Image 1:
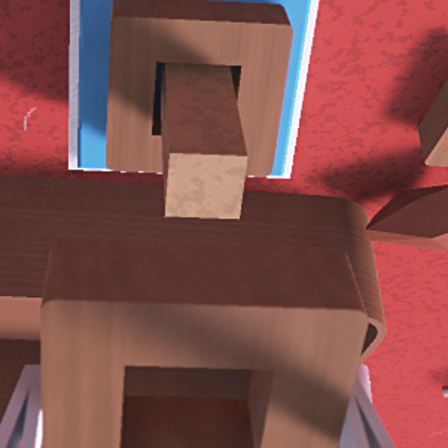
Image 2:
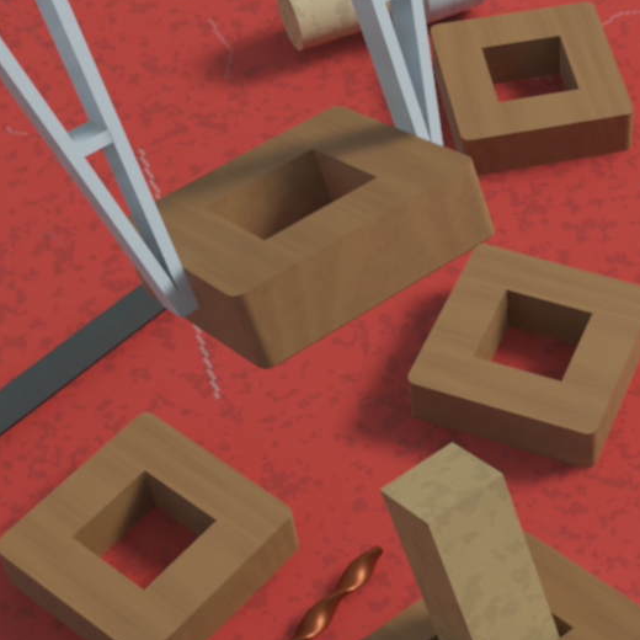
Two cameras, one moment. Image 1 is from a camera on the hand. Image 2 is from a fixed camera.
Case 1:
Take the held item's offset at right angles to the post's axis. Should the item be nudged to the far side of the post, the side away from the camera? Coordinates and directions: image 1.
Yes
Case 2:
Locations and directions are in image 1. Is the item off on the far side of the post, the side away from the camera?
No
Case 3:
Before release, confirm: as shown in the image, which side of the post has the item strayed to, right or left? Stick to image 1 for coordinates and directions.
Left
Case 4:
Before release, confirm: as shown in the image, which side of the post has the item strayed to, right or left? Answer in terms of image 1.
Left
